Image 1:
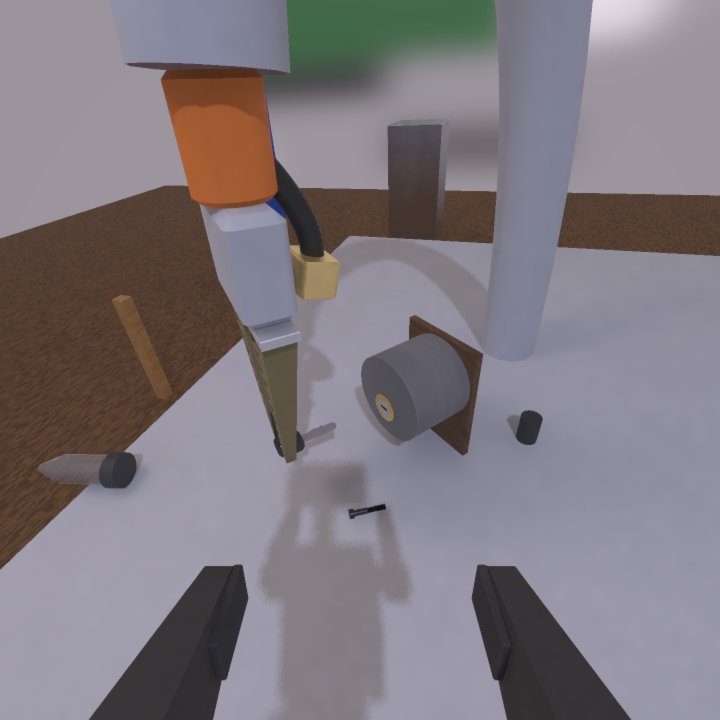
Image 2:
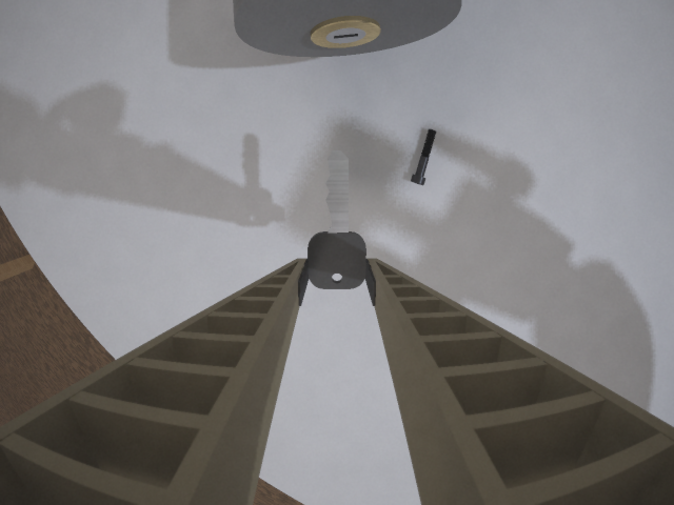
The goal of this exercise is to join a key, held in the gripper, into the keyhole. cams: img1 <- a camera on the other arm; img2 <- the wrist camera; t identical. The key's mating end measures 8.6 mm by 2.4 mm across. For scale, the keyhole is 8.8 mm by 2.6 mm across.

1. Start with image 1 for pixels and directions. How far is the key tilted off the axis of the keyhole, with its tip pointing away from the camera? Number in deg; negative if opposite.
-4
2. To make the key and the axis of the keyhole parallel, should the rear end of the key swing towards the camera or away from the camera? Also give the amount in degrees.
Towards, 4 degrees
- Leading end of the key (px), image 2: (336, 150)
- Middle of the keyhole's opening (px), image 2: (345, 35)
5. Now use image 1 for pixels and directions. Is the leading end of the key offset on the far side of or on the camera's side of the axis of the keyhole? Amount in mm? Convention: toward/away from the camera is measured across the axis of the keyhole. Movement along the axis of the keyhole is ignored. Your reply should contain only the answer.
Far side, 5.8 mm
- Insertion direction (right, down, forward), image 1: [0.82, -0.36, 0.43]
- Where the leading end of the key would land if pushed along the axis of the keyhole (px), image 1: (377, 402)
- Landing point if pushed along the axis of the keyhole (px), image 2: (322, 38)
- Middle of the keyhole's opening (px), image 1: (384, 408)
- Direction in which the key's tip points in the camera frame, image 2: [-0.01, -0.97, -0.23]
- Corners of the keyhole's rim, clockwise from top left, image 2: (333, 35), (358, 33), (357, 36), (334, 38)
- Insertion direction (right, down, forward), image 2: [-0.12, -0.97, -0.23]
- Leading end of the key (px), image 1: (335, 424)
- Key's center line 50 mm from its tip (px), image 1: (277, 448)
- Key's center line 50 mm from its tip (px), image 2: (337, 285)
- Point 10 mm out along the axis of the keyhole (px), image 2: (349, 60)
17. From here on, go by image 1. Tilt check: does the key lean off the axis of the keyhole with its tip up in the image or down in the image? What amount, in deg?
Down, 5 degrees
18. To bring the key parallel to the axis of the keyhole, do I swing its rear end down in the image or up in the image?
Down
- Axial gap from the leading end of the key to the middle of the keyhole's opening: 43.2 mm
